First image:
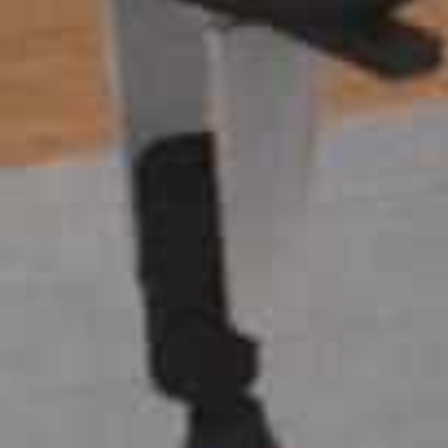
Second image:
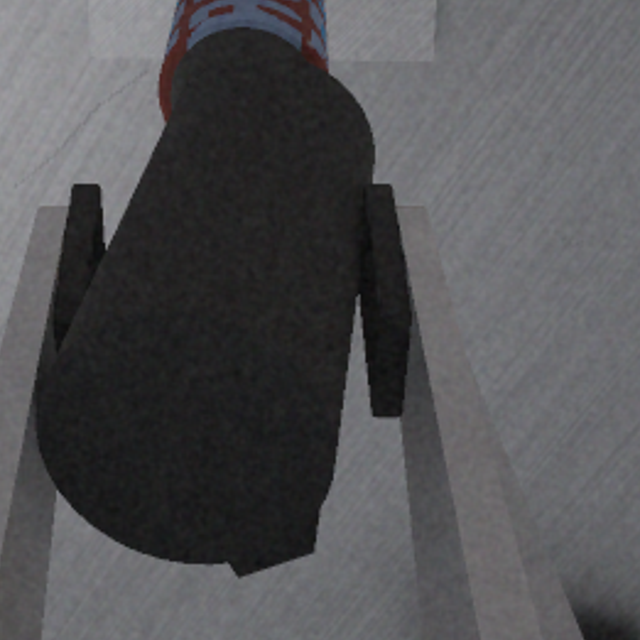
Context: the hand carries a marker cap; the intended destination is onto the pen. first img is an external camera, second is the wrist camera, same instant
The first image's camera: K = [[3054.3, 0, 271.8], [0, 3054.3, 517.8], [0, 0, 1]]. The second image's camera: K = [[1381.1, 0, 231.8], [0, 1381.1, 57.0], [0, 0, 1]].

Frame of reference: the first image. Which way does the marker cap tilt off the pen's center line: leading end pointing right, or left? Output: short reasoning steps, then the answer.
Leading end at (204,370)
30 mm back along its center line: (197,233)
If it were straight, that would be at (185,225)
The difference has a component of 10.9 px right
At about 5.89 px/mm, that's 10.9 / 5.89 = 1.9 mm
Its back end leans asin(1.9 / 30) = 4° that way, so its leading end points left
So: Left
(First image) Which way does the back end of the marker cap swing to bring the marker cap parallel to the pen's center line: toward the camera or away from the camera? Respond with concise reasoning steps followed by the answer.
If it were straight, the marker cap would be seen about 56° from end-on
It's seen about 51° from end-on
Its back end leans 56 - 51 = 5° toward the camera, so its leading end points away from the camera
So: Away
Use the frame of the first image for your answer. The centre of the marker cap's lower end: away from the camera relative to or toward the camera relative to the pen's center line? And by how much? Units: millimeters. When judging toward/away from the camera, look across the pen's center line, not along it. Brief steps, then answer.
The first image: leading end at (204,370), pen at (221,387)
The second image: leading end at (269,150), pen at (238,148)
Let g be the gap along the axis, d the offset away from the first image's camera, and s the offset to the right in the first image
s ≈ -2.7 mm
In the first image it looks 3.4 mm out along the axis: 0.82 g + 0.57 d = 3.4
In the second image it looks 2.9 mm across the axis (right is positive): 0.87 d - 0.49 s = 2.9
Solving: g = 2.9 mm, d = 1.8 mm
So: Away, 1.8 mm
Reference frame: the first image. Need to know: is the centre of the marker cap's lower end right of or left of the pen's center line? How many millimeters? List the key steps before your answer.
Leading end at (204,370), pen at (221,387)
Gap along the axis ≈ 2.8 mm
Pushed straight on, it lands at (206,383)
Its miss has a component of 15.2 px left
Scale that way ≈ 5.67 px/mm
Offset = 15.2 / 5.67 = 2.7 mm
So: Left, 2.7 mm
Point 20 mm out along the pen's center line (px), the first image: (209,292)
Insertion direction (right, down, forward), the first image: [0.10, 0.79, 0.60]
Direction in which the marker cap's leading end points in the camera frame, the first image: [0.03, 0.74, 0.67]
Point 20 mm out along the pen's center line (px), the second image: (229,252)
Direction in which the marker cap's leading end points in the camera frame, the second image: [0.15, -0.37, 0.92]
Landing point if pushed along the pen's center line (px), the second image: (270,137)
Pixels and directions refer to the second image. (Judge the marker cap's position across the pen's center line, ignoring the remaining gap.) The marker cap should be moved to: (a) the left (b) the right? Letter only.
a
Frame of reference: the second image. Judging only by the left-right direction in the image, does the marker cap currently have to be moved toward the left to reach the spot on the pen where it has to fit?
Yes
